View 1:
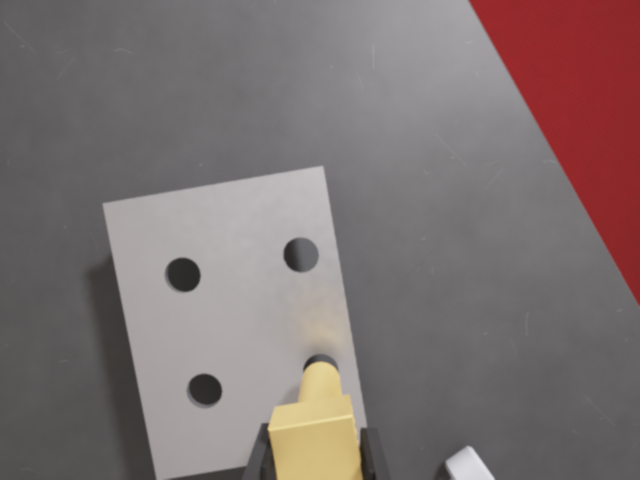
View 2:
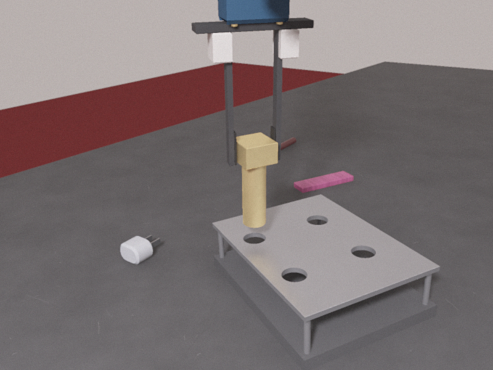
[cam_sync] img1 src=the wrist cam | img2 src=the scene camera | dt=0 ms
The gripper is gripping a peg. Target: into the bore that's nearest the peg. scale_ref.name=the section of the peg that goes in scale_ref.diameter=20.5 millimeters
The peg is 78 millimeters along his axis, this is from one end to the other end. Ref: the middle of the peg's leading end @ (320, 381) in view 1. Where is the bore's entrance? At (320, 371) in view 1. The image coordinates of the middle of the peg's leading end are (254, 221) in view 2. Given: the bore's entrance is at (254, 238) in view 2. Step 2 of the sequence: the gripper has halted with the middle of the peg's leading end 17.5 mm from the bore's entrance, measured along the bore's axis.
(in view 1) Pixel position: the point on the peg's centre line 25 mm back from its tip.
(320, 400)

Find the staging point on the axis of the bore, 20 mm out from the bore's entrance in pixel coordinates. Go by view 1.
(320, 386)

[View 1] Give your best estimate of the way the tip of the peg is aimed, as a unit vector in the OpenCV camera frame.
[0.02, 0.00, 1.00]

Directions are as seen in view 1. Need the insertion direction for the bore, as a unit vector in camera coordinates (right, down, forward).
[0.00, -0.05, 1.00]

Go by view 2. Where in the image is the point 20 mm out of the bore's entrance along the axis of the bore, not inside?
(253, 218)

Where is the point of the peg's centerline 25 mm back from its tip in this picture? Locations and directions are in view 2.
(254, 197)

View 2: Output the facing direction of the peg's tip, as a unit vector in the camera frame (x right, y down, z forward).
[0.01, 0.90, 0.43]

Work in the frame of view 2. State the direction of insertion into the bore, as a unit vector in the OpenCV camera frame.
[0.04, 0.92, 0.39]

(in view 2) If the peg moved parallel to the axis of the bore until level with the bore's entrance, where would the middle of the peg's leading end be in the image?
(255, 239)

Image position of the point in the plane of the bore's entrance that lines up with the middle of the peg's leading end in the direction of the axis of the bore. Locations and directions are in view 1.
(320, 368)

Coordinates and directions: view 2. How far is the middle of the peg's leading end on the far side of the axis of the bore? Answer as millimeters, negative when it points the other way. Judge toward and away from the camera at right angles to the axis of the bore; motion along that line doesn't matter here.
-1.5

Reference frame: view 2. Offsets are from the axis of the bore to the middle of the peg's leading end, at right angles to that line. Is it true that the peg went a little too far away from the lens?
No

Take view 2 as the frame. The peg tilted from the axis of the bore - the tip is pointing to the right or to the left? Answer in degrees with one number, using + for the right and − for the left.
-2

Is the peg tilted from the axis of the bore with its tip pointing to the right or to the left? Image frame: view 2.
Left

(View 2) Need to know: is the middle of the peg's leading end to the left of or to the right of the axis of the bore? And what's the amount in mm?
0.5 mm right

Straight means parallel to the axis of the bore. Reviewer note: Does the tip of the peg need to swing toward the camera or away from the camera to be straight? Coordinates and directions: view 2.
The tip needs to swing 2° toward the camera.
